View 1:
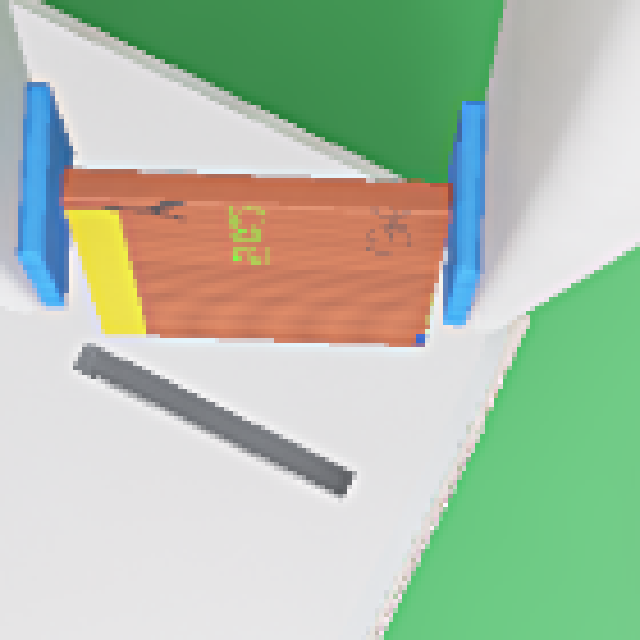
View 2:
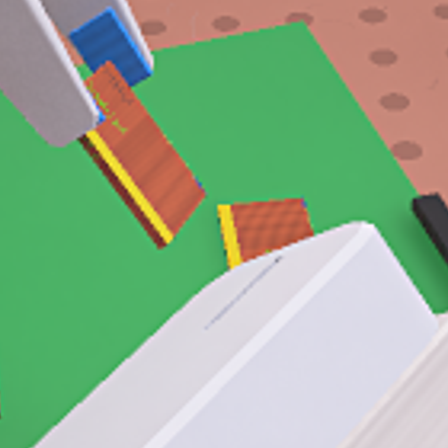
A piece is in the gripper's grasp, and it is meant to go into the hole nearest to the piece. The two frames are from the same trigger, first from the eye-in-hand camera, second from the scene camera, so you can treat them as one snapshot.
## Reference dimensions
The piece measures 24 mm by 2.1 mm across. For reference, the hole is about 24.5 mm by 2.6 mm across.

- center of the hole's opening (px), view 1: [214, 420]
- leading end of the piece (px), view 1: [264, 328]
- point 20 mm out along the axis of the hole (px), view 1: [209, 363]
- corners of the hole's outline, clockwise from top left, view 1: [86, 340], [356, 472], [342, 501], [71, 368]
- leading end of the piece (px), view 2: [184, 221]
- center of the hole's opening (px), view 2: [243, 292]
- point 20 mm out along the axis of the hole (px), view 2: [182, 205]
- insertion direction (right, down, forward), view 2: [0.57, 0.80, 0.18]
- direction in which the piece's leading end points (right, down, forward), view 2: [0.59, 0.78, 0.18]
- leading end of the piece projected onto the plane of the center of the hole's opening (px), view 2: [233, 292]
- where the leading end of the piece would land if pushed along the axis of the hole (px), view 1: [263, 378]
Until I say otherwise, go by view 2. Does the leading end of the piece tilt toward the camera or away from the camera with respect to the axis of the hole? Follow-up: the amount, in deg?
away, 0.6°
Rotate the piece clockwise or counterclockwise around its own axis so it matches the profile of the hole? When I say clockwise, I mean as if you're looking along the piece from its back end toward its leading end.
clockwise
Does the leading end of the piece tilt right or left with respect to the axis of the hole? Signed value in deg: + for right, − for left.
+1.5
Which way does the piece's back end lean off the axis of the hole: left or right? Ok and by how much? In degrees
left, 1.5°
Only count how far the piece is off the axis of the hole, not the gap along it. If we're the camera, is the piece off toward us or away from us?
away from us
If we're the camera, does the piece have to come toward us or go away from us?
toward us
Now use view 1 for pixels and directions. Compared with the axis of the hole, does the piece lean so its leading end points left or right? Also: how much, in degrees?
right, 1.1°
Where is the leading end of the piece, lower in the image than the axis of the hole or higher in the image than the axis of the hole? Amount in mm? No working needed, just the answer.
higher, 3.5 mm
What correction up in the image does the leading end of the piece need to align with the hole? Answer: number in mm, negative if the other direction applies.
-3.5
